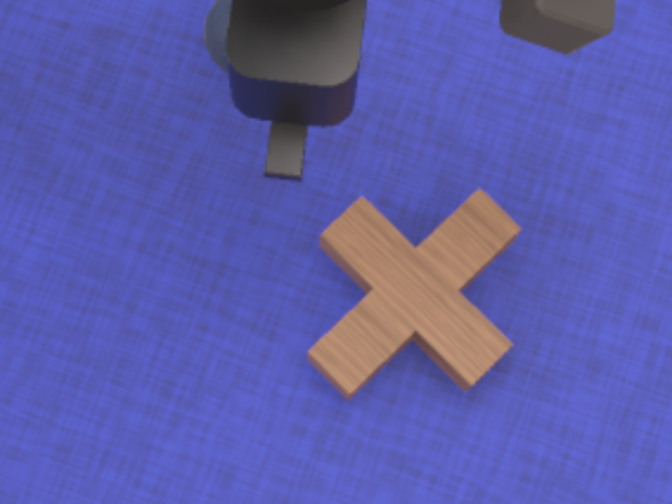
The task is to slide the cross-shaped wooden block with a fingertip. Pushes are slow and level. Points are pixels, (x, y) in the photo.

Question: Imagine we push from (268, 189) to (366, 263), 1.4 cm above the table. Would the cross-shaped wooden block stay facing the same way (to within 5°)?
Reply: Yes
